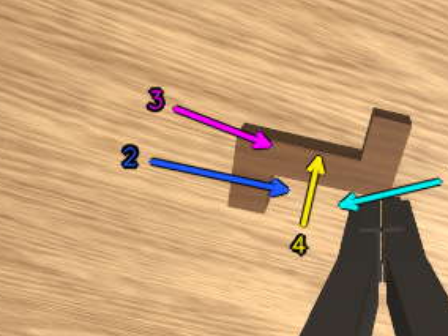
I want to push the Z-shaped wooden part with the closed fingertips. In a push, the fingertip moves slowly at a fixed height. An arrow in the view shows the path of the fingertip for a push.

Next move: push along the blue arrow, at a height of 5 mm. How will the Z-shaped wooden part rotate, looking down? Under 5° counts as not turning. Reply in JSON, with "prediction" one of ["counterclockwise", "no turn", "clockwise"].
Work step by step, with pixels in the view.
The push goes from [152, 161] to [285, 190].
In the view, it goes mostly right.
The center of mass is at [317, 161].
The push's line passes below the center of mass.
Pushing right, below the center of mass, turns it counterclockwise.
Answer: {"prediction": "counterclockwise"}
